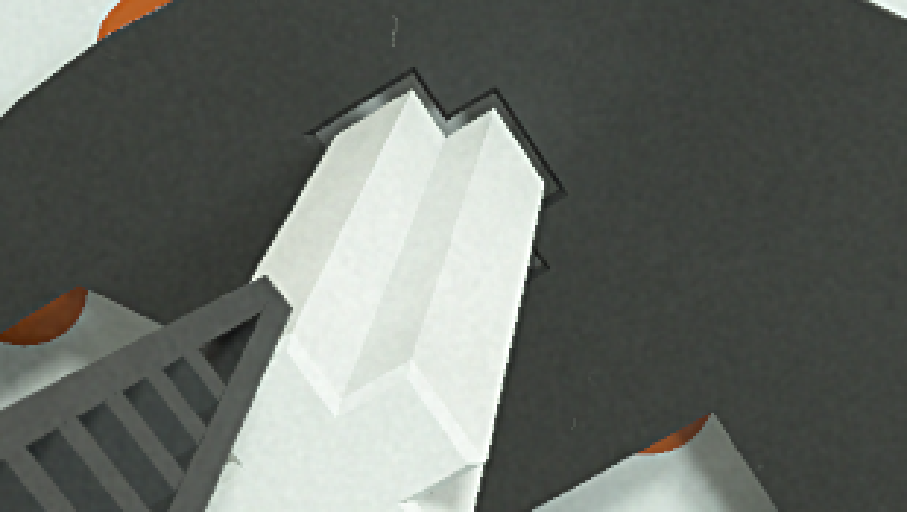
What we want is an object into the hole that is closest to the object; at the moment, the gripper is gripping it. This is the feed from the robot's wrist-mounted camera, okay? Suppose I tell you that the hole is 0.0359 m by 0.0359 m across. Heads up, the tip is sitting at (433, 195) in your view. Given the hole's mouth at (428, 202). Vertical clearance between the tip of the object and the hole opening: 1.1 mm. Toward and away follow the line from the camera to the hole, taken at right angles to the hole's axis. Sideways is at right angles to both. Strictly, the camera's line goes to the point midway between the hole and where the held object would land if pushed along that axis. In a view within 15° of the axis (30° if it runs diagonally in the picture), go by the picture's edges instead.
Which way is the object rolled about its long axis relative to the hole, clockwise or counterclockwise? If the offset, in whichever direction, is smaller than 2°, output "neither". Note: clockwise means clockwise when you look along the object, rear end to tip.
neither
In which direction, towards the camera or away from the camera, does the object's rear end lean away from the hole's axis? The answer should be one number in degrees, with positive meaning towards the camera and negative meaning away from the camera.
0
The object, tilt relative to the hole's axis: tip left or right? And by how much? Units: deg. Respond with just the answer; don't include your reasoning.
0°
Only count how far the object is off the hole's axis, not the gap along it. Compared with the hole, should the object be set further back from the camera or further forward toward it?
Further back
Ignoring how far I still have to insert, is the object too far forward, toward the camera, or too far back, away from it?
It's too far forward.
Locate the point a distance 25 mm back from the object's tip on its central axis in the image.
(411, 253)
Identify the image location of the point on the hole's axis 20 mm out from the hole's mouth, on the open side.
(411, 247)
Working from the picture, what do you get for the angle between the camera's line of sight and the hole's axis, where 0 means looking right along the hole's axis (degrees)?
20
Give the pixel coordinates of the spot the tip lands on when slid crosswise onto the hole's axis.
(427, 204)
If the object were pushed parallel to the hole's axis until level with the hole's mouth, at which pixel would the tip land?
(434, 193)
